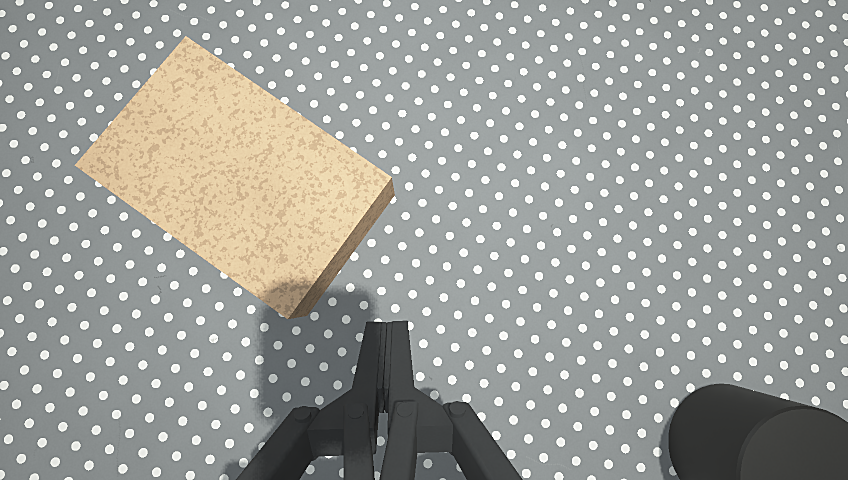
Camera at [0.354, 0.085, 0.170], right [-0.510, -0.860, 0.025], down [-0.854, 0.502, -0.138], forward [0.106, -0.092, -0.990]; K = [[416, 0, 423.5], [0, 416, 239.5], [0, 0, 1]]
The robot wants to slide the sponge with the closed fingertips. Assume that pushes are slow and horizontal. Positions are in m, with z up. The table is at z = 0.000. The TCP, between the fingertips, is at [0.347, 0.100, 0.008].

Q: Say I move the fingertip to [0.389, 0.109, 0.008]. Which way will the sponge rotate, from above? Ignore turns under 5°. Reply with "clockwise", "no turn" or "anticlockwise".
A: no turn

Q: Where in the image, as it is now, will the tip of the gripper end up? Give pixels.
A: [313, 252]
